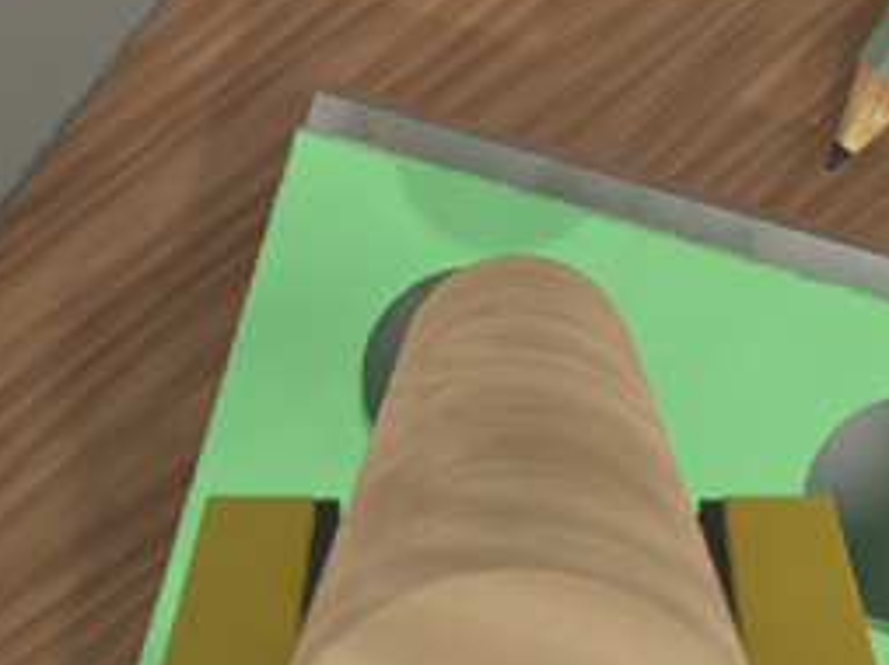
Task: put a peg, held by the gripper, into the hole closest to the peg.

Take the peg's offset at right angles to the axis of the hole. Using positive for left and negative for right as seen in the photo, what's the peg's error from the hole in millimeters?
-5 mm
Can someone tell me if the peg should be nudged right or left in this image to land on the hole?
It should be nudged left.
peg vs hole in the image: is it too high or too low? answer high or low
high
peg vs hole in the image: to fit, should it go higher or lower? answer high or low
low
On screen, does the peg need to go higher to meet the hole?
No
